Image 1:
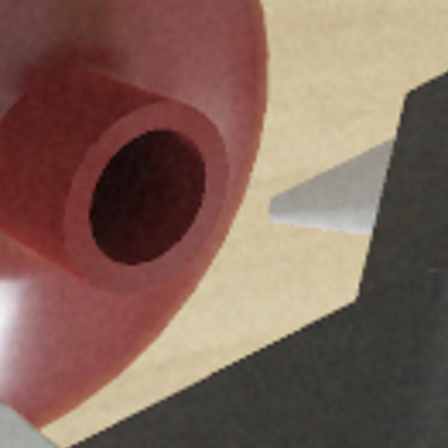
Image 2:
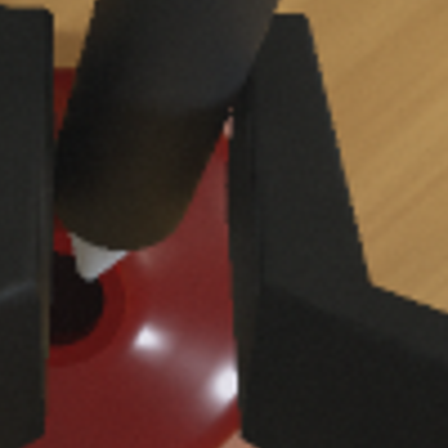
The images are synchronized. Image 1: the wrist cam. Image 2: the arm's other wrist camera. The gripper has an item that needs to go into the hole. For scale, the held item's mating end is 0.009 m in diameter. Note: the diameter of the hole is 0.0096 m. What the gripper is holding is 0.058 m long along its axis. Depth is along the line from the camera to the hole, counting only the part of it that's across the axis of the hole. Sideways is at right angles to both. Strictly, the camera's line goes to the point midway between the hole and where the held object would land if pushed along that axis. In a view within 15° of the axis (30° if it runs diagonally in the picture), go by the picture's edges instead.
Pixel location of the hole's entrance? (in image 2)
[53, 299]
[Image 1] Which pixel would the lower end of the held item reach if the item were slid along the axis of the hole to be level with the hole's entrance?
[207, 179]
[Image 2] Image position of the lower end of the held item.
[88, 270]
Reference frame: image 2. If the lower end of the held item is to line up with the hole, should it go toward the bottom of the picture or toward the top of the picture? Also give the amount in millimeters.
down, 3.5 mm
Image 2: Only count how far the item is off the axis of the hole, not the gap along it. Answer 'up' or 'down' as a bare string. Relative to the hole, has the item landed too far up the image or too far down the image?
up
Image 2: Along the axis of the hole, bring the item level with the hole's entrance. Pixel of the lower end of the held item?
[90, 265]
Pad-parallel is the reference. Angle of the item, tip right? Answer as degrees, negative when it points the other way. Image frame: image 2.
-8
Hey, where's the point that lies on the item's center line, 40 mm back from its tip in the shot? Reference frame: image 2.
[167, 51]
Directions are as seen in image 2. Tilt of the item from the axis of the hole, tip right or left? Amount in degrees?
left, 8°
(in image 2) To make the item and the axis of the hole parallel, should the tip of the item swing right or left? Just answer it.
right
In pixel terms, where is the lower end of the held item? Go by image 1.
[276, 208]
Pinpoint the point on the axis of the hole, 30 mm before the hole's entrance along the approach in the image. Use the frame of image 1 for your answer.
[346, 286]
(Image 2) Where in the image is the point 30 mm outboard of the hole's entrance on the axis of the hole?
[39, 320]
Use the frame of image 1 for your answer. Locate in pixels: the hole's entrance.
[149, 196]
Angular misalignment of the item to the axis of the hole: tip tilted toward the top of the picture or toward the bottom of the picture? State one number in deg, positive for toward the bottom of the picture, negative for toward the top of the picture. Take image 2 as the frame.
25
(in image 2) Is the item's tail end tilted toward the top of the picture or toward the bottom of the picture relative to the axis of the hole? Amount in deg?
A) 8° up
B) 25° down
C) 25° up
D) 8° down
C
